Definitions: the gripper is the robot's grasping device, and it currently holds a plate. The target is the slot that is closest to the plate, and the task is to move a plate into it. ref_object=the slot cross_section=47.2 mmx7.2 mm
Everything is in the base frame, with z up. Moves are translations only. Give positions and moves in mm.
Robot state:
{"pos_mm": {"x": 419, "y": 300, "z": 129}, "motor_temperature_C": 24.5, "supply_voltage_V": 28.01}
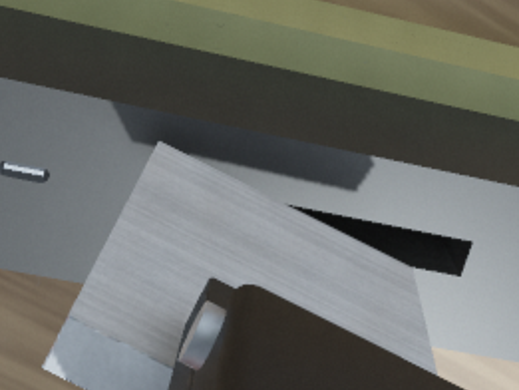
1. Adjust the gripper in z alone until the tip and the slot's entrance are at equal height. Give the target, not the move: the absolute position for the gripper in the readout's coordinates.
{"x": 419, "y": 300, "z": 120}
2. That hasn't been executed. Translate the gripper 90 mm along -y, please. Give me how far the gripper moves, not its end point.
{"x": 0, "y": -90, "z": 0}
